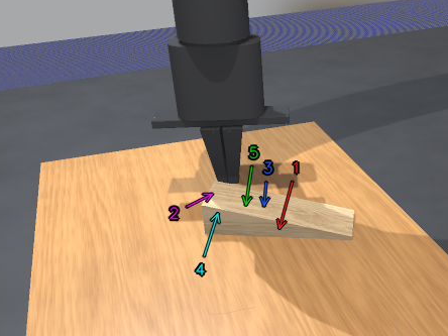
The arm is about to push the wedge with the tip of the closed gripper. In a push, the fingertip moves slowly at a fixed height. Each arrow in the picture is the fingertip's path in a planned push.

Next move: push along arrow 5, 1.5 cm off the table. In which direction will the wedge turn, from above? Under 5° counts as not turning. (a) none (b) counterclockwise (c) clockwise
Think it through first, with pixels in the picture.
The push goes from (251, 166) to (245, 204).
In the picture, it goes mostly down.
The center of mass is at (262, 213). Projected to the push's height, it's at (262, 204).
The push's line passes left of the center of mass.
Pushing down, left of the center of mass, turns it counterclockwise.
Answer: b
